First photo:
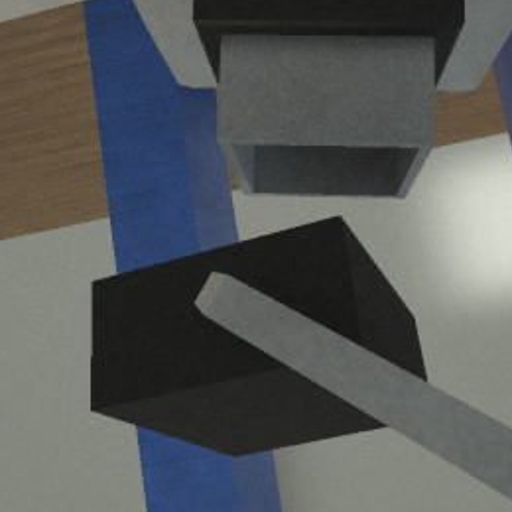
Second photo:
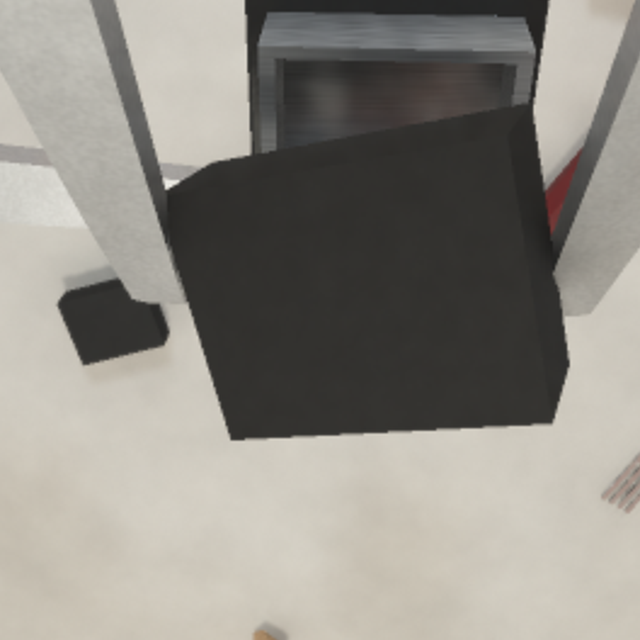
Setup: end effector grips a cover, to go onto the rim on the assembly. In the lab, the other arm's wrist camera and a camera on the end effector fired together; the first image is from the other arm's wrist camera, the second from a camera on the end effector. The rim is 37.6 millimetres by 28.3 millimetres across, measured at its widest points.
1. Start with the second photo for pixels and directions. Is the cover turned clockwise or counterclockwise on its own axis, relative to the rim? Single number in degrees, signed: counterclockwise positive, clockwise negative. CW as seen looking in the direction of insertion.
17
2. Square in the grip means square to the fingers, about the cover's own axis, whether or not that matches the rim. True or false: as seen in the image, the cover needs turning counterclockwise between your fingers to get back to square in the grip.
False
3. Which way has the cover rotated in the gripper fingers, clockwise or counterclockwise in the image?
Counterclockwise
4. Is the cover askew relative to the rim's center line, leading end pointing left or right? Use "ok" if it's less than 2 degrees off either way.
Right
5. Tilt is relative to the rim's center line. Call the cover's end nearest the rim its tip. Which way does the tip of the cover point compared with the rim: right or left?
Right
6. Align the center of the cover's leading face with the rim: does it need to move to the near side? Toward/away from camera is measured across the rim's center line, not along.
Yes
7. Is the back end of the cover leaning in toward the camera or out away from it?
toward
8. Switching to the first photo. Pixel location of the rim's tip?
(324, 173)
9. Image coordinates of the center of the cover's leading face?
(272, 299)
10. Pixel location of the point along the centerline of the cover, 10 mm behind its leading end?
(280, 366)
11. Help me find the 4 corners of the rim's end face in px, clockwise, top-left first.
(216, 139), (435, 143), (404, 198), (244, 195)
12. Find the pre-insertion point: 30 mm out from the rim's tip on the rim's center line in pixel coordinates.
(320, 375)
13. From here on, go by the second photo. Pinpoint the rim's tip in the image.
(390, 147)
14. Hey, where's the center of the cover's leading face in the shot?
(388, 260)
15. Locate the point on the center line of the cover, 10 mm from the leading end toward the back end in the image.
(366, 287)
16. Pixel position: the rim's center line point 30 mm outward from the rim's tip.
(391, 253)
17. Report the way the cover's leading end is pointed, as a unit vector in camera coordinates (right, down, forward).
[0.34, -0.47, 0.82]
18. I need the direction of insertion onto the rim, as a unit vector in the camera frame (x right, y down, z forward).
[0.06, -0.63, 0.77]
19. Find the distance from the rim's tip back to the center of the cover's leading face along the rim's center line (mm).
19.3 mm
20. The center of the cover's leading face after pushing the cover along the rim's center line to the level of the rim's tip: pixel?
(388, 194)
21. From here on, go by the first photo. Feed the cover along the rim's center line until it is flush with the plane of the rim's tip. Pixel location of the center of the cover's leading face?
(276, 172)
